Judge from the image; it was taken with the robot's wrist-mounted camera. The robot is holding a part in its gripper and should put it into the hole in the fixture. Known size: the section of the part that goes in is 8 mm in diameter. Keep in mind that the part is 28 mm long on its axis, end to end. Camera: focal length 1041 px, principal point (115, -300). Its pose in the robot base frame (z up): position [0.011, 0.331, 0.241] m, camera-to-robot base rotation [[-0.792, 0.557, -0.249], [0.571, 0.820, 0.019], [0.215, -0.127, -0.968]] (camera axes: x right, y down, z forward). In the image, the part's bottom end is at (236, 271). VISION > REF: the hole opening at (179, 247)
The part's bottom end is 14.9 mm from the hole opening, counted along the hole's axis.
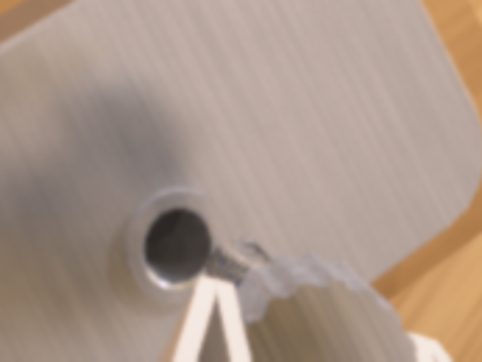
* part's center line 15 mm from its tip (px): (278, 328)
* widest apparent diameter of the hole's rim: 76 px
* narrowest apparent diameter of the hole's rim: 67 px
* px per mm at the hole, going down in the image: 8.2
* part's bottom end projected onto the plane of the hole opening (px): (199, 225)
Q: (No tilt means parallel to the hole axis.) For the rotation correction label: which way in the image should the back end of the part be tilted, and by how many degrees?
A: Right, 2.4°
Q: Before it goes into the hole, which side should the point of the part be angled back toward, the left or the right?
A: It should be angled back toward the left.
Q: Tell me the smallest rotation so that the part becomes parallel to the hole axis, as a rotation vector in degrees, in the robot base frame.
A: [-2, -2, 0]
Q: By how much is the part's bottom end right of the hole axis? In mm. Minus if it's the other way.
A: 2.8
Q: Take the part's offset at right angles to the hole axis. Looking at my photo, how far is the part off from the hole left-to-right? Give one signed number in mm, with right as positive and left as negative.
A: +2.8 mm
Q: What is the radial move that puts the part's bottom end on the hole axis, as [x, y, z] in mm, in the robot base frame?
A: [3.7, 0.4, 0.0]
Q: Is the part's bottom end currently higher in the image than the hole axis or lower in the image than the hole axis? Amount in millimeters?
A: 2.5 mm higher
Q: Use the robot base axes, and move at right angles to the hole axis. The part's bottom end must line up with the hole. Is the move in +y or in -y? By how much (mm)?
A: 0.4 mm +y
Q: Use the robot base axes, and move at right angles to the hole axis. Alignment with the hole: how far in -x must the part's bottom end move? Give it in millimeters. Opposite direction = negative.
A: -3.7
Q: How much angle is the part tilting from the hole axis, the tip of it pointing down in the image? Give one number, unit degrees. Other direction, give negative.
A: 0.8
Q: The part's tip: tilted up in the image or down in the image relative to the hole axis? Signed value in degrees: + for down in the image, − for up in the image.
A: 0.8
